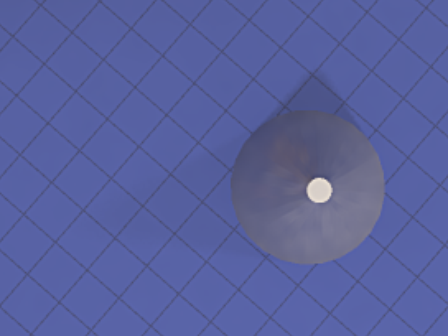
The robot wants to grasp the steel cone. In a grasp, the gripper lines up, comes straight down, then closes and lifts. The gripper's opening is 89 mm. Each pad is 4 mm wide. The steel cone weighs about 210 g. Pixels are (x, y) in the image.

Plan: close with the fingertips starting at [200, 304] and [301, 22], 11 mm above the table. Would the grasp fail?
Yes
